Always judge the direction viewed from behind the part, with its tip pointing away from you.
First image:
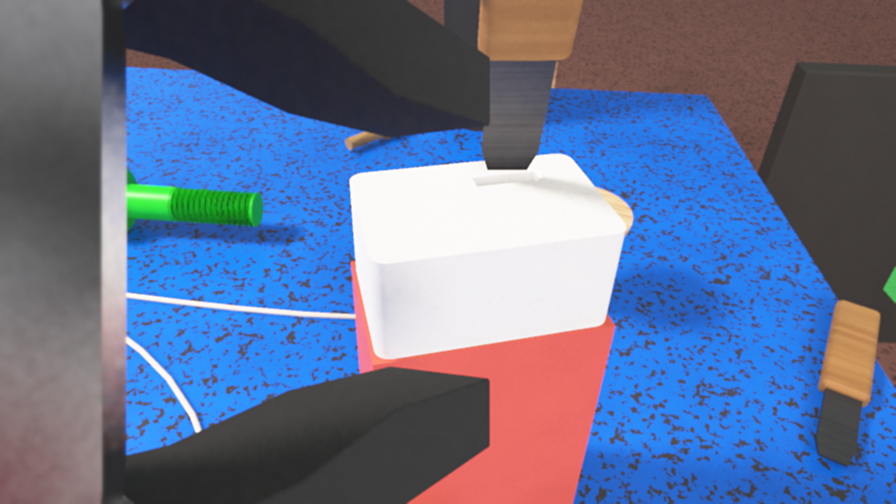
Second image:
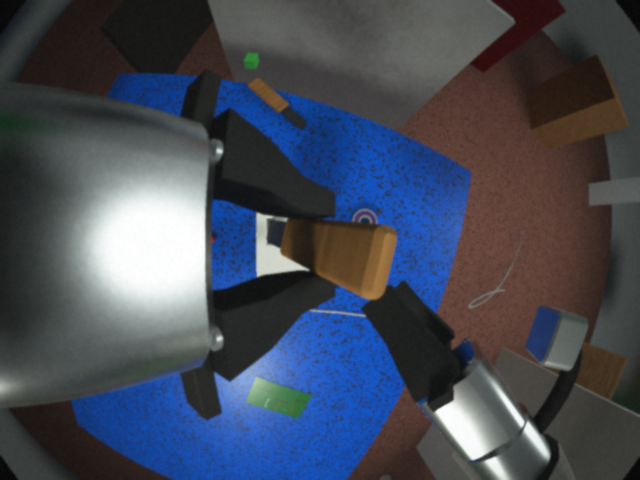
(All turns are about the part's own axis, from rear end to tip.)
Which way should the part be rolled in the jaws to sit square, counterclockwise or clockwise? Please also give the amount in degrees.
11° counterclockwise
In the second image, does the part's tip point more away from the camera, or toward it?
Away
